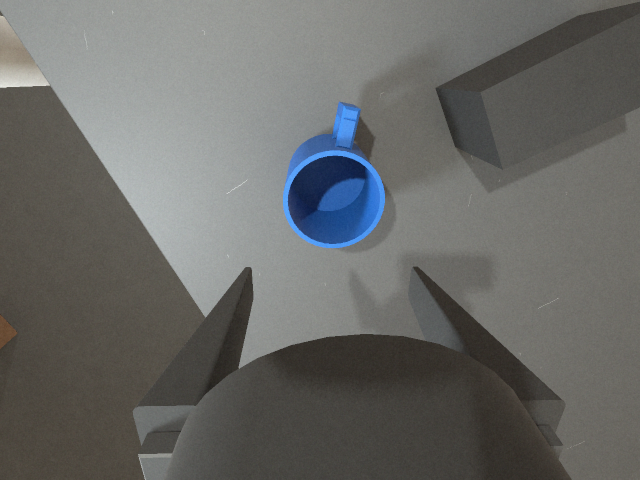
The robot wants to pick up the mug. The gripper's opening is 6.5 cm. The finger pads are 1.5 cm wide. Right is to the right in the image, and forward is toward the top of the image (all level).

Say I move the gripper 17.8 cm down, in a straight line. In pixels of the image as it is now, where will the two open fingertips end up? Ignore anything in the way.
(280, 175) and (357, 175)

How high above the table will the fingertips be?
1.9 cm

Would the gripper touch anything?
Yes

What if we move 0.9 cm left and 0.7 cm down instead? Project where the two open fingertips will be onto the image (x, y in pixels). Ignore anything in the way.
(234, 273) and (385, 273)

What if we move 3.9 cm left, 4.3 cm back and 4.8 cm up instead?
(126, 469) and (319, 465)

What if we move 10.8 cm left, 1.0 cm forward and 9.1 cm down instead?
(96, 194) and (202, 195)
